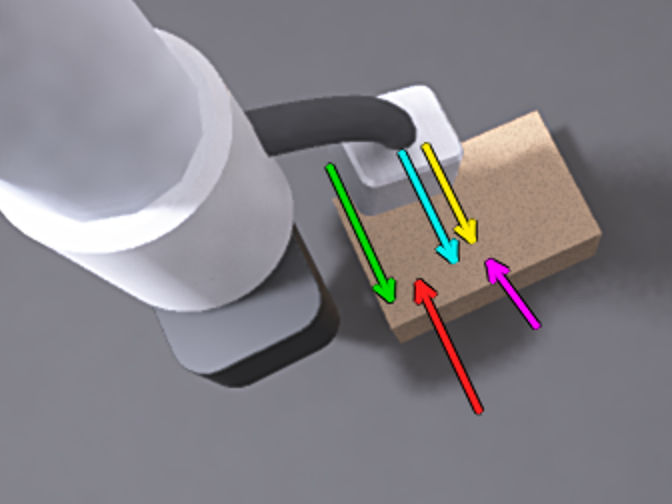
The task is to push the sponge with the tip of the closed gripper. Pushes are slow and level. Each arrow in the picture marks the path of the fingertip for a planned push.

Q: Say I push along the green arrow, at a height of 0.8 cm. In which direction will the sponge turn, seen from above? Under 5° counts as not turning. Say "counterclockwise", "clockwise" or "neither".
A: counterclockwise
